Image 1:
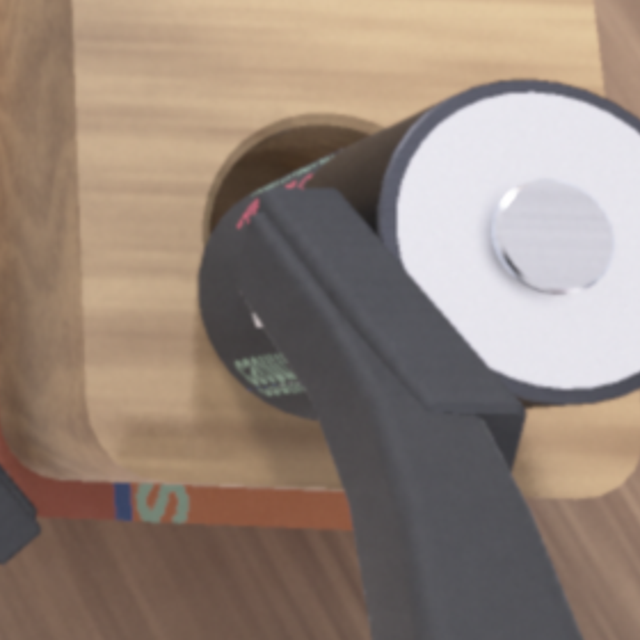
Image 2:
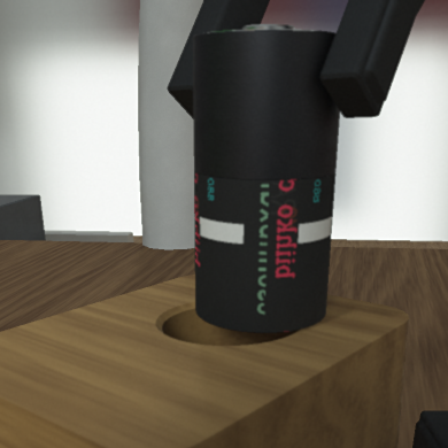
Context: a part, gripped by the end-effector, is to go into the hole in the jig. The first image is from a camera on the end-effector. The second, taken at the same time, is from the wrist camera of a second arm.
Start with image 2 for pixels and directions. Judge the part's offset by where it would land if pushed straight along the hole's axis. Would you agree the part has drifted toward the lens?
No
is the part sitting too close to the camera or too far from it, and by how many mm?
too far from the camera, 3 mm
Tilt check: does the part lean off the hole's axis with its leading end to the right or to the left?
Left
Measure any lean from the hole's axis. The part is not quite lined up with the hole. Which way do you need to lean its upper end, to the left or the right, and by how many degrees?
To the left, 2°
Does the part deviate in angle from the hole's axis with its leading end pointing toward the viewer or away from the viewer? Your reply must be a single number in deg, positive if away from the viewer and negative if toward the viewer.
1
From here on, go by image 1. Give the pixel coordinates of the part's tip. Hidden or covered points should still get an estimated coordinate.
(318, 298)
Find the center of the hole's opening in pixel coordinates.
(337, 244)
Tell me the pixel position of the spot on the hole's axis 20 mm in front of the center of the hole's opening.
(421, 217)
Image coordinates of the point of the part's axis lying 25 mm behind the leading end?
(415, 272)
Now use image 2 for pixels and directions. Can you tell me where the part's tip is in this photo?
(260, 311)
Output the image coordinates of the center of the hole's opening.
(230, 319)
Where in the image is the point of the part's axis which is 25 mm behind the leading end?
(264, 184)
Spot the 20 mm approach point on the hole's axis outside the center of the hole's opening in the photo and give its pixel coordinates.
(228, 217)
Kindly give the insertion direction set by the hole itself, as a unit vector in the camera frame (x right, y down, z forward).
[0.03, 0.94, 0.35]
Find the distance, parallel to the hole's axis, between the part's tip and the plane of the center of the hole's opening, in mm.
1 mm
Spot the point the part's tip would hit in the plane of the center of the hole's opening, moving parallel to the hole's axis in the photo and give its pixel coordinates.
(260, 314)
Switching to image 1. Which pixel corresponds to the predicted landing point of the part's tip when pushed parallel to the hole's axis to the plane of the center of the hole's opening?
(316, 299)
